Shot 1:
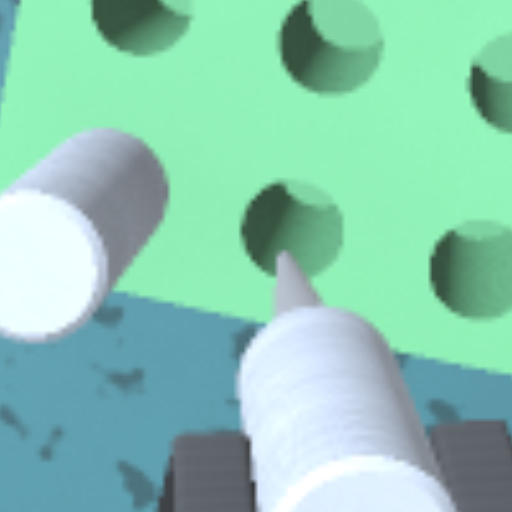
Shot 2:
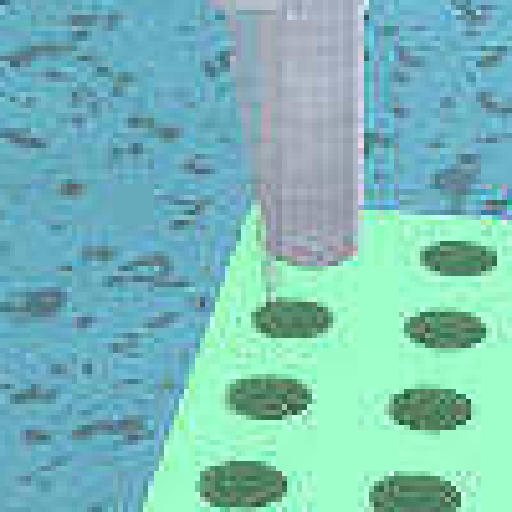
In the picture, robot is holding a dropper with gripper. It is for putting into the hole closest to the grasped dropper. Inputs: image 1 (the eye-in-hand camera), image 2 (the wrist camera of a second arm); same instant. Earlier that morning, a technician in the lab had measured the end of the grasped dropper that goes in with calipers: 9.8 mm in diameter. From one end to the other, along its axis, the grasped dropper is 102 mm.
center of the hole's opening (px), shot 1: [292, 230]
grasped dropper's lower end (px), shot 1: [284, 258]
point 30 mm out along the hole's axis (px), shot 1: [270, 281]
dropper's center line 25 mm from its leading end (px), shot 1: [298, 310]
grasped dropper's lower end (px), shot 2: [272, 300]
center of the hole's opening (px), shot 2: [291, 318]
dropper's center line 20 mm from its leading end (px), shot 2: [266, 190]
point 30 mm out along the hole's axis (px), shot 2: [289, 137]
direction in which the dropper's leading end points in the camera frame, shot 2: [0.00, 0.67, 0.74]
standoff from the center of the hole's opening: 2.9 mm
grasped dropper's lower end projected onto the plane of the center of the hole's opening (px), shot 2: [272, 317]
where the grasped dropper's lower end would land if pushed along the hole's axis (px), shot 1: [286, 253]
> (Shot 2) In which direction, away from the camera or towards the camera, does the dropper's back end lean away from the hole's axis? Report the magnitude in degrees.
9° towards
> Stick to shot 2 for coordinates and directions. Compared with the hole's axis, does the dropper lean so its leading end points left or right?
right
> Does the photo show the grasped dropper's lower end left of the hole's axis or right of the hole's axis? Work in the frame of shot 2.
left
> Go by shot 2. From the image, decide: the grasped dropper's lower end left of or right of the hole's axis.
left
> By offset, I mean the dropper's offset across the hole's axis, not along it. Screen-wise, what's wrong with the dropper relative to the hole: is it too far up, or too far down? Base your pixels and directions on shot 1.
It's too far down on the screen.
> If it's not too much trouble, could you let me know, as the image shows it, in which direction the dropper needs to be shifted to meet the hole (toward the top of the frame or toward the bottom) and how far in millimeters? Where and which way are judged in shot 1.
Toward the top of the frame, 3.0 mm
